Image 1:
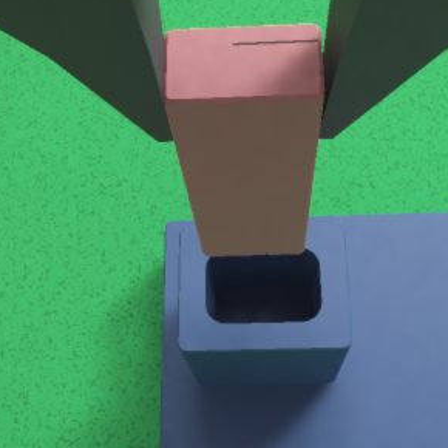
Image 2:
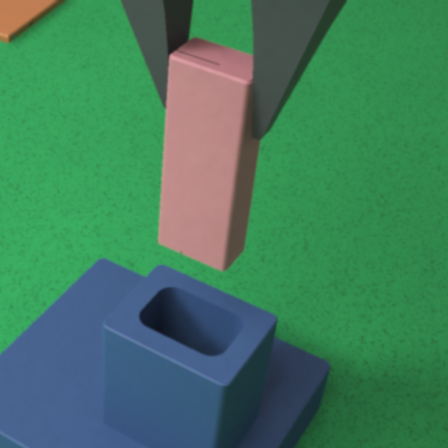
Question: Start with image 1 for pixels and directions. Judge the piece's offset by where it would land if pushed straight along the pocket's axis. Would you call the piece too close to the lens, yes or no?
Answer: No
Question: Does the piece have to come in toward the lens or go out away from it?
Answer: in
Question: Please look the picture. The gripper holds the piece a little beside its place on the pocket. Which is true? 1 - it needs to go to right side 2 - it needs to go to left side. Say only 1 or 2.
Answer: 1
